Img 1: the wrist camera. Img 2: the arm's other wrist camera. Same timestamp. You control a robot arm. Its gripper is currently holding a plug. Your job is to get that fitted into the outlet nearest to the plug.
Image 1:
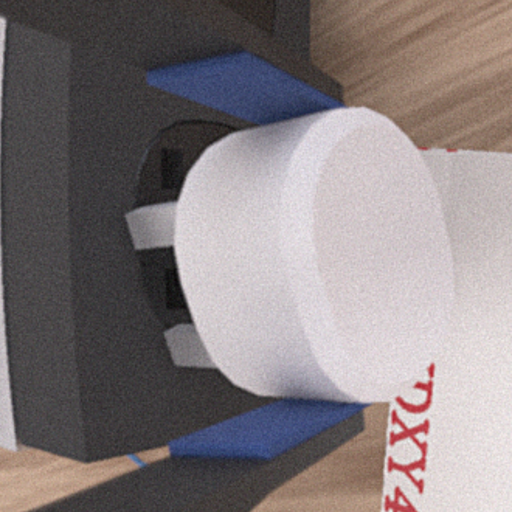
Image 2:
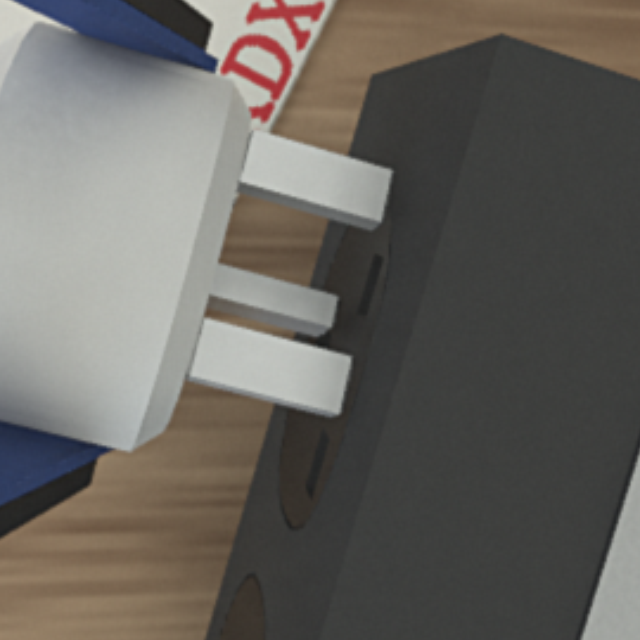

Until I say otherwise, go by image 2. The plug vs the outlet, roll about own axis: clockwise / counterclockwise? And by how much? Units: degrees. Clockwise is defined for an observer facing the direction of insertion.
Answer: counterclockwise, 19.1°
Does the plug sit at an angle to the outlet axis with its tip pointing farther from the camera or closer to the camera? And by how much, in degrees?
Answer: closer, 1.1°
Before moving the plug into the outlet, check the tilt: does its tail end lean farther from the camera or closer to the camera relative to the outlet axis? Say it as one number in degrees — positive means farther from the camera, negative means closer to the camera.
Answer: 1.1
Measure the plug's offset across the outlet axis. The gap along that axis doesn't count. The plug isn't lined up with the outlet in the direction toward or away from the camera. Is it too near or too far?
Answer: Too near
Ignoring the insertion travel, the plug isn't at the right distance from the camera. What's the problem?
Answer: It's too close to the camera.
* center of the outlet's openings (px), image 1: (212, 229)
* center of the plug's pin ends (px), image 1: (193, 268)
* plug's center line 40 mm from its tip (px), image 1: (361, 255)
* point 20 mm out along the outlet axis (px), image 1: (285, 220)
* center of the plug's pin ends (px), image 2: (345, 307)
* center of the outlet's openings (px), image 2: (330, 359)
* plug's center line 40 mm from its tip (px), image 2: (14, 217)
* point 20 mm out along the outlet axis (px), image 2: (176, 318)
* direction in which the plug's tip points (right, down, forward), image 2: [0.95, 0.27, 0.16]
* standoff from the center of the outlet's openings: 1.4 mm
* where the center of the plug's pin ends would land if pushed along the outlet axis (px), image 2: (356, 310)
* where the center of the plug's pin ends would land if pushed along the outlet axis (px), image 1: (189, 268)
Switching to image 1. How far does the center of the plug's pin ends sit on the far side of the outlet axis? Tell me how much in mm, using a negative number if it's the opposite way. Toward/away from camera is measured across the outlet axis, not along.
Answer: -6.6
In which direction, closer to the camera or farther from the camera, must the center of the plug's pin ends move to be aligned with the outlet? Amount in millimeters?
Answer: farther, 6.6 mm
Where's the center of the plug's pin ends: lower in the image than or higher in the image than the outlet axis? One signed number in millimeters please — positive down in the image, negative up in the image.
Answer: 7.0
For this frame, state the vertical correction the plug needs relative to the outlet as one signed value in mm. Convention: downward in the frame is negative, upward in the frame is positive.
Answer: +7.0 mm
